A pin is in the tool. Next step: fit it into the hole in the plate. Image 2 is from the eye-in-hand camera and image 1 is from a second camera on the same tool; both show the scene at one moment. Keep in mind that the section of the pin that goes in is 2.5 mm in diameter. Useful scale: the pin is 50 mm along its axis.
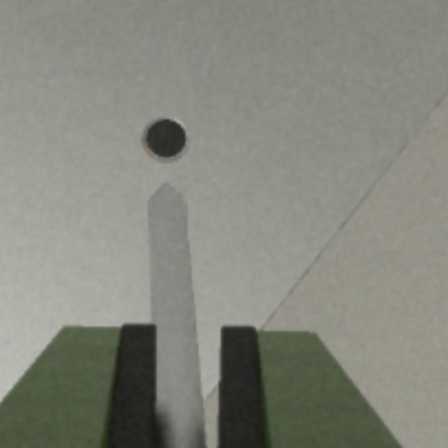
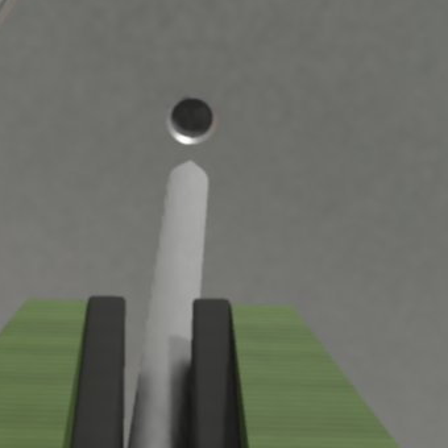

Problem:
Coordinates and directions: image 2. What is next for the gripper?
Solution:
It's lined up and straight, so slide it straight in.
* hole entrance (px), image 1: x=166, y=140
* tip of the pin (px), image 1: x=165, y=184
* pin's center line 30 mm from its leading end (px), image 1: x=178, y=418
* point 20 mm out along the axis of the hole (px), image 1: x=163, y=248
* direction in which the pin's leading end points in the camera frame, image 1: [-0.01, -0.44, 0.90]
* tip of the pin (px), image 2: x=190, y=163
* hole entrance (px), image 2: x=191, y=119
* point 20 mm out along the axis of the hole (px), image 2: x=189, y=228
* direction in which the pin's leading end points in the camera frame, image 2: [0.08, -0.37, 0.92]
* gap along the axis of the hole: 9.1 mm
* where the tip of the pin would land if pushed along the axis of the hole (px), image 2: x=191, y=119
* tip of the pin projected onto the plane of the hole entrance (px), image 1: x=166, y=140

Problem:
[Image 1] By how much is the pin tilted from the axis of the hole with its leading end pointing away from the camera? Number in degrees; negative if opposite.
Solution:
-1
